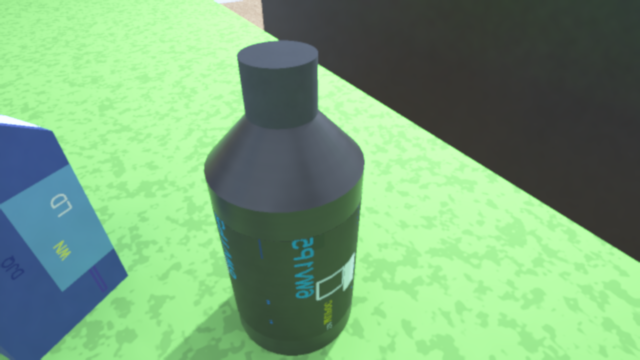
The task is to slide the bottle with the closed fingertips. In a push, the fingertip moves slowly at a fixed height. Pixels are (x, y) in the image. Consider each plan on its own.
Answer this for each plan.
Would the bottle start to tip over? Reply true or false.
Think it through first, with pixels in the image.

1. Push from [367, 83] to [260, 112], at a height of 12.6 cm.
Center of mass: [290, 229]
The push is 12.6 cm up, and the edge of the base is 3.3 cm past the center of mass.
Tipping takes table friction over about 0.3, and most tables have more.
Answer: true

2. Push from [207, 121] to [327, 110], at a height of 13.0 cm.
Center of mass: [290, 229]
The push is 13.0 cm up, and the edge of the base is 3.3 cm past the center of mass.
Tipping takes table friction over about 0.3, and most tables have more.
Answer: true
